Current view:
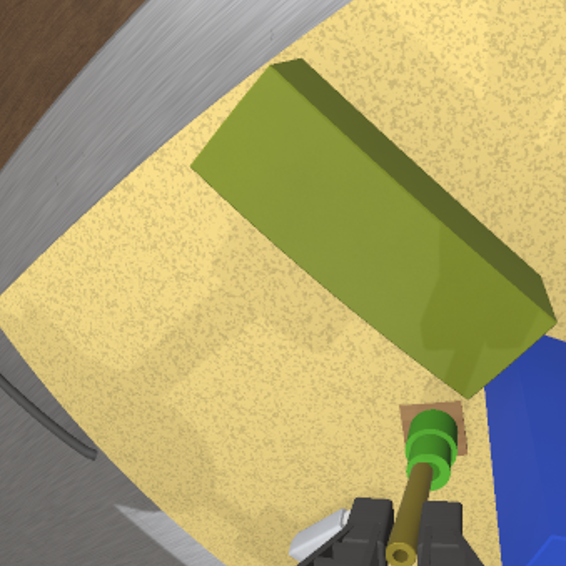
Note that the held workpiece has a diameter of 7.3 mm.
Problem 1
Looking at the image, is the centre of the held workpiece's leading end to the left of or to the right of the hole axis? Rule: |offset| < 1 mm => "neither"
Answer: left

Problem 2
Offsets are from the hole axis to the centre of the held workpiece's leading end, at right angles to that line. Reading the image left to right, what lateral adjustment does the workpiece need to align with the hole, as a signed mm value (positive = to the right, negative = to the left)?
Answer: +2 mm

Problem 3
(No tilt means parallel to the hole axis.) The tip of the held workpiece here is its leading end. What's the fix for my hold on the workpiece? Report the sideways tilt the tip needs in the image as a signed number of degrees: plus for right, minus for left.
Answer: -2°

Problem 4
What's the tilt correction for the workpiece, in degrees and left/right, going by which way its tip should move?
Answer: 2° left

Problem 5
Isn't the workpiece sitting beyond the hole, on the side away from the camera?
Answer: No

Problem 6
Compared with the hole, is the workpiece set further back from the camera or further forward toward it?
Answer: Further forward

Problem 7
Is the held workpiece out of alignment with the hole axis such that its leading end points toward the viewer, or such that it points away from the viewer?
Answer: away

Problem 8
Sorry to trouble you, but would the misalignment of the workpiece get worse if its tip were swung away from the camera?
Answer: Yes

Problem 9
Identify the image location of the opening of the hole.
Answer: (428, 472)

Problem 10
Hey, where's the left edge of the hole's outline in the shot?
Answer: (416, 471)

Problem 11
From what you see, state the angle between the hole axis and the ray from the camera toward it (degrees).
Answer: 29 degrees

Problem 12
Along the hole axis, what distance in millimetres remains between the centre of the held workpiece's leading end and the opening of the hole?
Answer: 4 mm

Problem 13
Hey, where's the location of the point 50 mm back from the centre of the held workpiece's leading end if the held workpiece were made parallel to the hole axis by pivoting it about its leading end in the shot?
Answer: (408, 561)

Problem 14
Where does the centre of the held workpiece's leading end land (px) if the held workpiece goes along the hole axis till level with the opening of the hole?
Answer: (423, 466)

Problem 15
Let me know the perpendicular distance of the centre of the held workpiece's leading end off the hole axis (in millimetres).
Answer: 3 mm
